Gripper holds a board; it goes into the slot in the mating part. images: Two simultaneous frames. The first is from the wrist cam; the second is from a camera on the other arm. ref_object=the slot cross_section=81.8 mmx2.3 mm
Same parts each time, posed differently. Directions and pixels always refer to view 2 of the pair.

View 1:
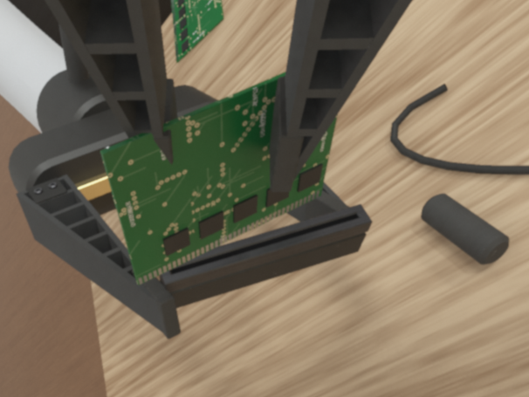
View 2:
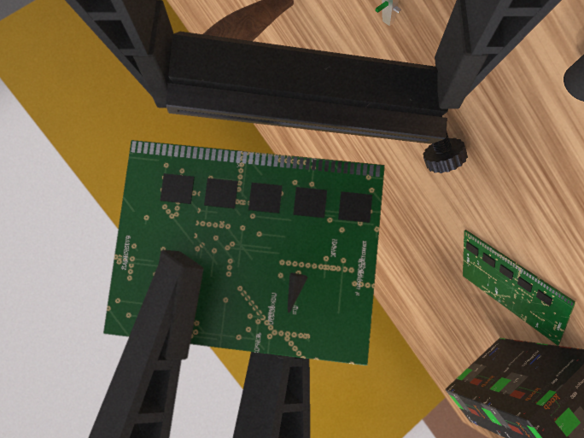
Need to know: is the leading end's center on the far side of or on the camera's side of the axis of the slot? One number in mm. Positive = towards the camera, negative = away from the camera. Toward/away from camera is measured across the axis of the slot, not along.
2.1
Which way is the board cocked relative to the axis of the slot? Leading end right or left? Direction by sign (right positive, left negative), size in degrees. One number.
1
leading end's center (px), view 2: (256, 152)
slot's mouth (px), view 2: (307, 126)
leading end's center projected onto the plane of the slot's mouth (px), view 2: (259, 120)

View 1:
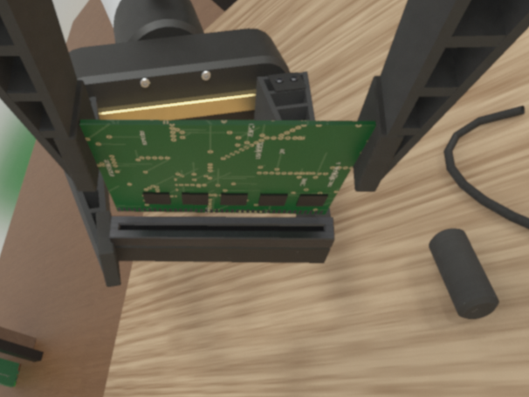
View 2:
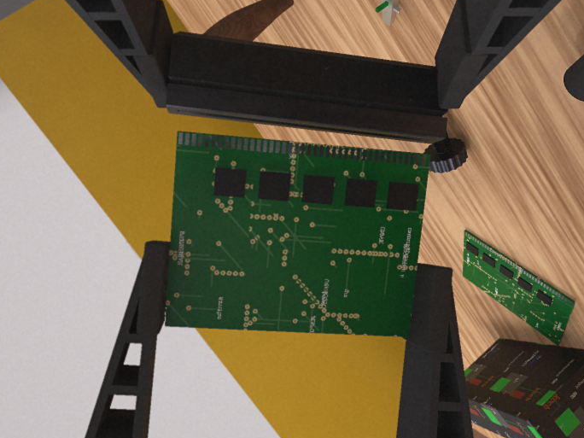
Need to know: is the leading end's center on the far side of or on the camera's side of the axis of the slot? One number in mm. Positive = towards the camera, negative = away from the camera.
3.6
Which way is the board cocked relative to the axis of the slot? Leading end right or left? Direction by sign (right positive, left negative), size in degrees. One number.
0
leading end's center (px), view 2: (307, 142)
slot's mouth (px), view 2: (307, 126)
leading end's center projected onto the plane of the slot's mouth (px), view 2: (309, 123)

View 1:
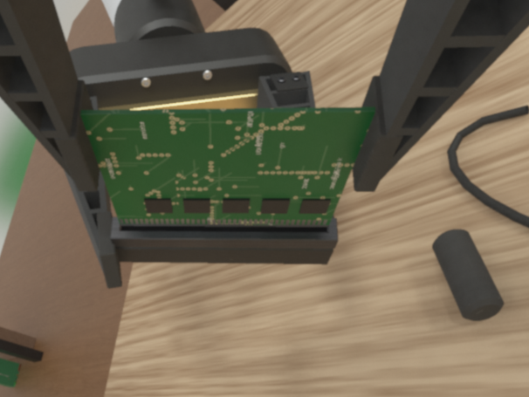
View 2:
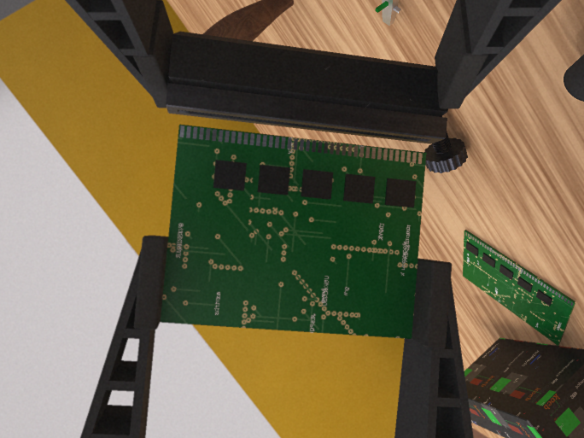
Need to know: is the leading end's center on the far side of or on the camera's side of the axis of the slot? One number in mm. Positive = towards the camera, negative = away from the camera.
0.0
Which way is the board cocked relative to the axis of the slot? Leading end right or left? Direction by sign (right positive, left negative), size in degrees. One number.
0
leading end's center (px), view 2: (306, 139)
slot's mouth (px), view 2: (307, 126)
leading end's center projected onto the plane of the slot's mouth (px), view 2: (307, 126)
